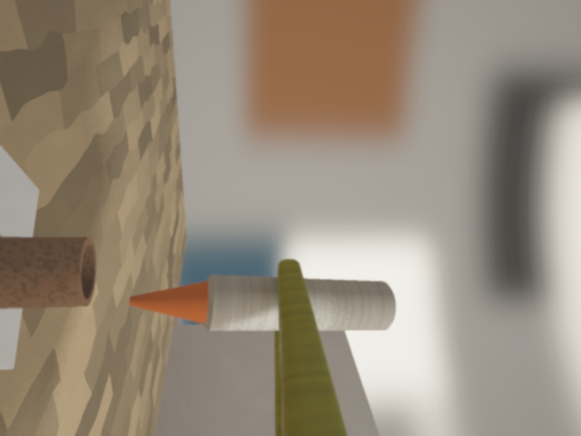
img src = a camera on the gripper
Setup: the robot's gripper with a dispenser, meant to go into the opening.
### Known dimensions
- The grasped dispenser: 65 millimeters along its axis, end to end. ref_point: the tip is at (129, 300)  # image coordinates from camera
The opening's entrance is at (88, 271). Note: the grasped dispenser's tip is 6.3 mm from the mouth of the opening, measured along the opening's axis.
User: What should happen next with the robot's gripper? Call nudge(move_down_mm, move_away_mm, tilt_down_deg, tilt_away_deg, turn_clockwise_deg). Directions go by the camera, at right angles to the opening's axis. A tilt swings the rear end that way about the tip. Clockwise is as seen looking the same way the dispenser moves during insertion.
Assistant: nudge(-6.3, -11.5, -3, -5, 0)
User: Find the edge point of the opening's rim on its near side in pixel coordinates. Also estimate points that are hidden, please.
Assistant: (81, 270)
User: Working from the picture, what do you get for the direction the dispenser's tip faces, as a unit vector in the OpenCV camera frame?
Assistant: [-0.96, -0.07, -0.28]
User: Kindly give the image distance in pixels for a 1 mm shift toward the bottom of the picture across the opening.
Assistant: 5.1
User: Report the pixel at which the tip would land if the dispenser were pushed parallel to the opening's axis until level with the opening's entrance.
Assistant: (99, 301)
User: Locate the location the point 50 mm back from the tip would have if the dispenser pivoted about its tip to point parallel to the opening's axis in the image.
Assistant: (341, 295)
